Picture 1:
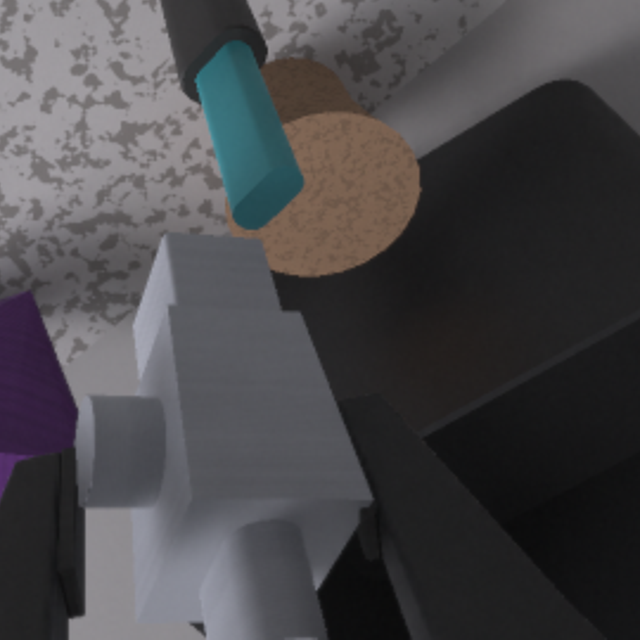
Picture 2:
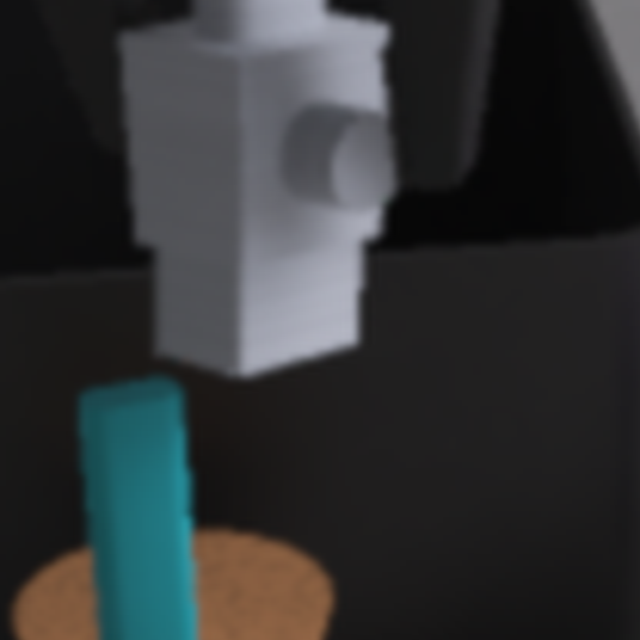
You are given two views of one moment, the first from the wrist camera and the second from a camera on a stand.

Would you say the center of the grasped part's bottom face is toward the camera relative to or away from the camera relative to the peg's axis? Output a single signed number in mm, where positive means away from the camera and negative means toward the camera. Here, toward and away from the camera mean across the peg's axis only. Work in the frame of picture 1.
10
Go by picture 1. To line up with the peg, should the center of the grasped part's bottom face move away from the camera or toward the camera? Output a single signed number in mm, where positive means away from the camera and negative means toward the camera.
-10
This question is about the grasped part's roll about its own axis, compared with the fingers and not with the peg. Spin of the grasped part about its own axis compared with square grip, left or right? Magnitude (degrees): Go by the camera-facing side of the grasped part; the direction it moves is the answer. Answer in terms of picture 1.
right, 20 degrees
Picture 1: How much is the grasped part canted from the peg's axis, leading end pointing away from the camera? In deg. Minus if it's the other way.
-8
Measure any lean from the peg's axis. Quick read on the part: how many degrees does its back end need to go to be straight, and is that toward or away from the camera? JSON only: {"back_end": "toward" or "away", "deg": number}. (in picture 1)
{"back_end": "toward", "deg": 8}
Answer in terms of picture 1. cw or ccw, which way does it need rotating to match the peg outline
cw
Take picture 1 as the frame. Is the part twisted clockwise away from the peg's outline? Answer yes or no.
No
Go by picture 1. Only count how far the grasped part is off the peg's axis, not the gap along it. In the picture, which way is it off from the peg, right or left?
left
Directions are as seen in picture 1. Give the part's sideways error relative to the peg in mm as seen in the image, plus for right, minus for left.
-15 mm
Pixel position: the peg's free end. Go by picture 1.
x=268, y=198
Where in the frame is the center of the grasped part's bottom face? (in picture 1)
x=195, y=284
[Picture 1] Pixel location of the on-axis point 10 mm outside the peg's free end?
x=281, y=239
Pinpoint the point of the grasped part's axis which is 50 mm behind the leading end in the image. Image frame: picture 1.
x=262, y=626
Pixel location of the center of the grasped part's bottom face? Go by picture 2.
x=257, y=347
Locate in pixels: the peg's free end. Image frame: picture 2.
x=129, y=394
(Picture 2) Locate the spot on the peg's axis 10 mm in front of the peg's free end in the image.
x=124, y=324
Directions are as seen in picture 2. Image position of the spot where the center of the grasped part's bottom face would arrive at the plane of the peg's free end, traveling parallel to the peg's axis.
x=259, y=371
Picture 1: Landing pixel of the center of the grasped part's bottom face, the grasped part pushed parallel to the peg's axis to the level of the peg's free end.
x=193, y=269
